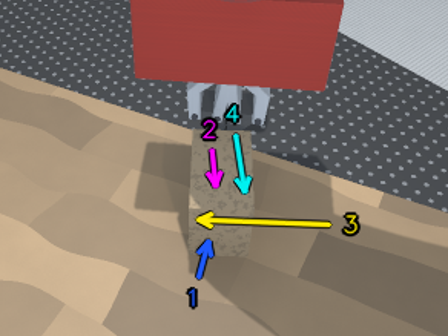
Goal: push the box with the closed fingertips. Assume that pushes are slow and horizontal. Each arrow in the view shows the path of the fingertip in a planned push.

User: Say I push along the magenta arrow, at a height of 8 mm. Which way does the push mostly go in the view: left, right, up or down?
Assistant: down

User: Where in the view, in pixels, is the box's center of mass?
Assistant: (219, 191)

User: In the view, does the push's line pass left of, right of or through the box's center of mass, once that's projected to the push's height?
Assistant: Through it

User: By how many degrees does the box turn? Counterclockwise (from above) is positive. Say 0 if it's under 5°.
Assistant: 0
